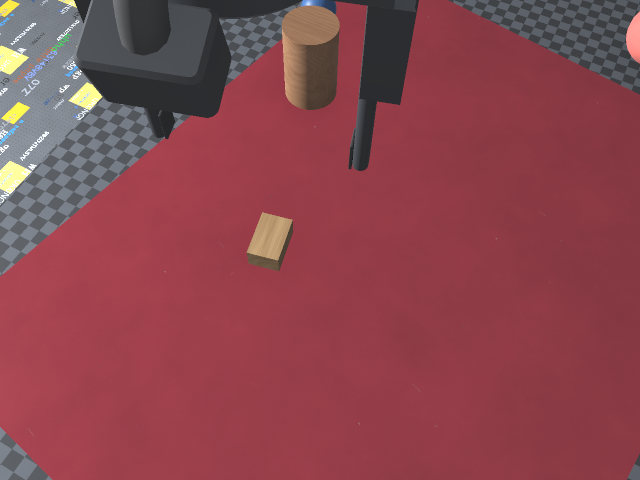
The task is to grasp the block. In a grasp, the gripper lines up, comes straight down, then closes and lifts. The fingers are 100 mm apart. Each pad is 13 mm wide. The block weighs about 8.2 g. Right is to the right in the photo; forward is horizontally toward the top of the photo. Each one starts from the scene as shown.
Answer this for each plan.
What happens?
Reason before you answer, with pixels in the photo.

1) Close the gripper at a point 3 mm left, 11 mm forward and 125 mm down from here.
Open fingertips: (203, 230) and (336, 253)
Their height above the table: 7 mm
Way in: clear.
The fingers overlap it by 10 mm from their tips.
Width at the pads: 23 mm
Once gripped, the pads press on it head-on.
Weight: about 8.2 g
Center of mass: (270, 241), 0 mm horizontally from the middle of where it's gripped
The pads can hold that.
Answer: It's held firmly, and lifts cleanly.

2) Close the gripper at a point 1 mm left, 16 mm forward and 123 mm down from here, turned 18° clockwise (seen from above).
Open fingertips: (215, 207) and (332, 264)
Their height above the table: 8 mm
Way in: clear.
The fingers overlap it by 9 mm from their tips.
Width at the pads: 26 mm
Once gripped, the pads press on it head-on.
Weight: about 8.2 g
Center of mass: (270, 241), 5 mm horizontally from the middle of where it's gripped
The pads can hold that.
Answer: It's held firmly, and lifts cleanly.

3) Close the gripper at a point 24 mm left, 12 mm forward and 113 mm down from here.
Open fingertips: (171, 220) and (307, 244)
Their height above the table: 19 mm
Way in: clear.
Between the pads: nothing. They close 2 mm short of it.
Answer: The fingers miss it, and close on air.

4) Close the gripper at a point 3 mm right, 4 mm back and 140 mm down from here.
Open fingertips: (212, 257) and (344, 281)
Their height above the table: -8 mm
Way in: a finger hits the table at (207, 259).
Answer: A finger hits the table on the way in.

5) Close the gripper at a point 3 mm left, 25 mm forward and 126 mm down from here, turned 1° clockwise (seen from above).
Open fingertips: (205, 214) and (335, 239)
Their height above the table: 6 mm
Way in: clear.
The fingers overlap it by 11 mm from their tips.
Width at the pads: 23 mm
Once gripped, the pads press on it head-on.
Weight: about 8.2 g
Center of mass: (270, 241), 14 mm horizontally from the middle of where it's gripped
The pads can hold that.
Answer: It's held firmly, and lifts cleanly.
